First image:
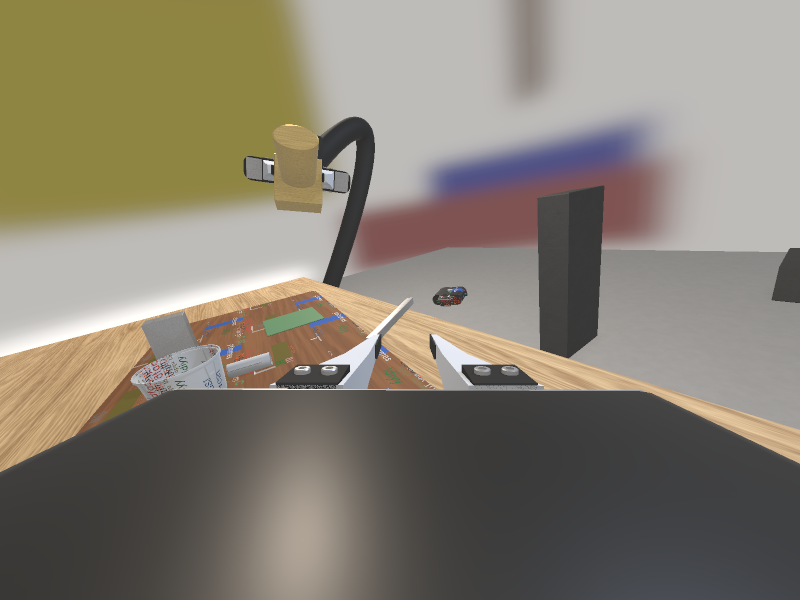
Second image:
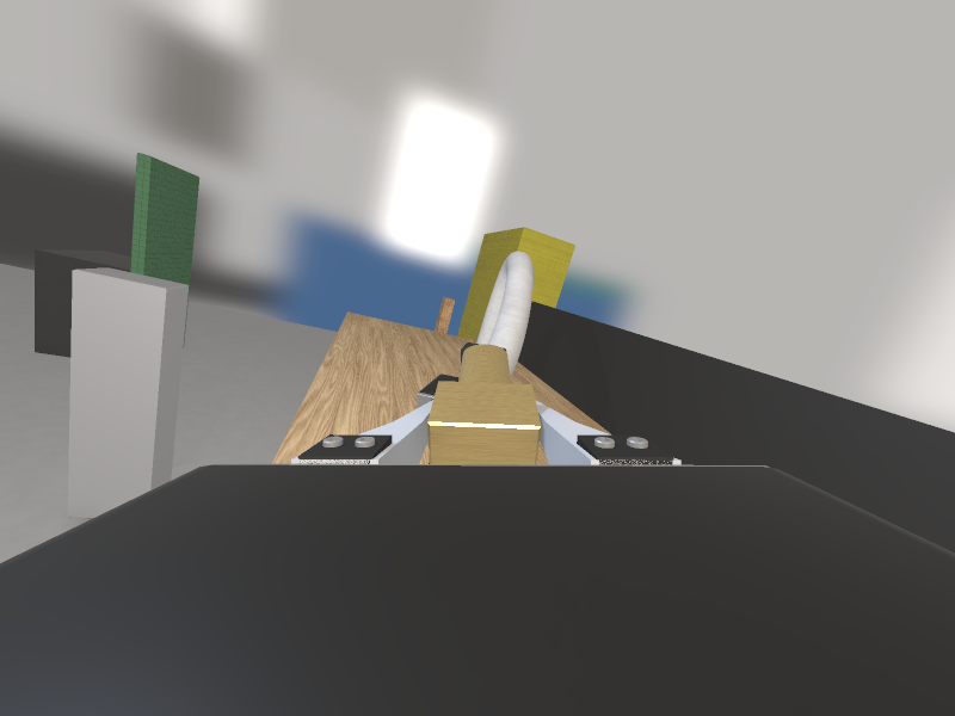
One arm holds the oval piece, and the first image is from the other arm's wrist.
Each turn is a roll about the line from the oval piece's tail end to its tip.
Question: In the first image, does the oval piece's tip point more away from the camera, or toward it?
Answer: toward
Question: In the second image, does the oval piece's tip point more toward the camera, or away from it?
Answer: away
